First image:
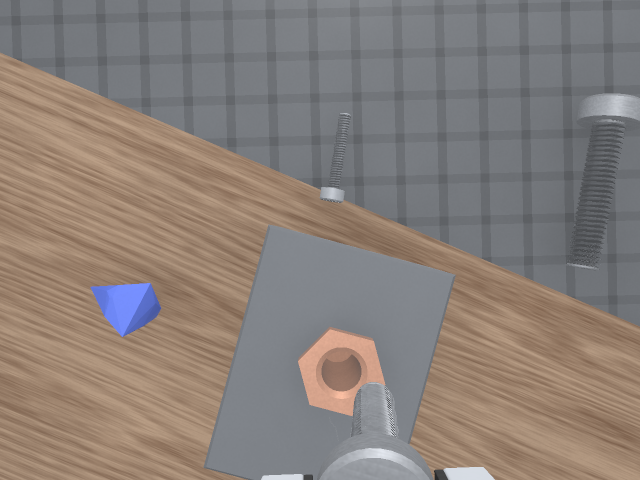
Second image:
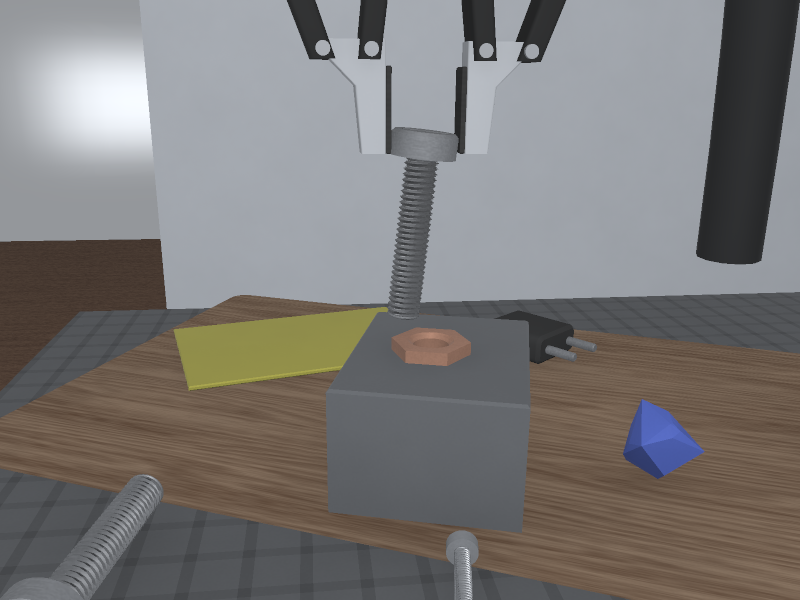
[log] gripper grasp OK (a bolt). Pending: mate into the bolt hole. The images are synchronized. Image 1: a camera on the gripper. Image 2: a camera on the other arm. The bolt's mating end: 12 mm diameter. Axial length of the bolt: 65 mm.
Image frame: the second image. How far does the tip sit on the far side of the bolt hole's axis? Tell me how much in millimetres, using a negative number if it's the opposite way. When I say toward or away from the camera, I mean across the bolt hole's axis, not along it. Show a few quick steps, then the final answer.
The second image: tip at [403, 314], bolt hole at [431, 339]
The first image: tip at [374, 401], bolt hole at [341, 373]
Let g be the gap along the axis, d the offset away from the second image's camera, and s the offset to the right in the second image
s ≈ -10.2 mm
In the second image it looks 8.8 mm out along the axis: 0.94 g + 0.34 d + 0.01 s = 8.8
In the first image it looks 9.6 mm out along the axis: 0.26 g + 0.92 d - 0.27 s = 9.6
Solving: g = 7.6 mm, d = 5.3 mm
Answer: 5.3

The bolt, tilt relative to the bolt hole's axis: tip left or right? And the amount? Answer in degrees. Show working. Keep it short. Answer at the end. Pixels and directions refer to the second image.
Tip at [403, 314]
50 mm back along its center line: [419, 175]
If it were straight, that would be at [404, 174]
The difference has a component of 15.2 px right
At about 2.95 px/mm, that's 15.2 / 2.95 = 5.2 mm
Its tail end leans asin(5.2 / 50) = 6° that way, so its tip points left
Answer: Left, 6°

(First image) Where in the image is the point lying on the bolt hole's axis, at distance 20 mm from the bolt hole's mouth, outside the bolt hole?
[344, 392]

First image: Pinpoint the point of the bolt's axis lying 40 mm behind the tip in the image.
[374, 456]

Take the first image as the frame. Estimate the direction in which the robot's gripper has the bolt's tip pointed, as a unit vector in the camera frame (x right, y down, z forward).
[0.10, -0.01, 1.00]

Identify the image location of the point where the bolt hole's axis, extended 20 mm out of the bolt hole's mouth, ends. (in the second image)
[432, 285]

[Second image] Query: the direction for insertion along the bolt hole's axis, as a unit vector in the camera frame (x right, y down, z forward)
[-0.01, 0.96, 0.29]

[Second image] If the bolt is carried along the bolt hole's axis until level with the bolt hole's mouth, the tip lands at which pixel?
[402, 334]

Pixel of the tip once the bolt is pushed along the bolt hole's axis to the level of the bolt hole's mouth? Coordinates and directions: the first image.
[371, 393]

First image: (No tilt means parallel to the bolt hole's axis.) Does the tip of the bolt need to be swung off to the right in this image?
No.

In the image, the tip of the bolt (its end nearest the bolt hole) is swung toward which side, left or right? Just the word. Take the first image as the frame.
right

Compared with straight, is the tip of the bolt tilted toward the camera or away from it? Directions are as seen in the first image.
The tip is tilted 2° away from the camera.

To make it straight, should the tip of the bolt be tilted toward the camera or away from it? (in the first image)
The tip should be tilted 2° toward the camera.
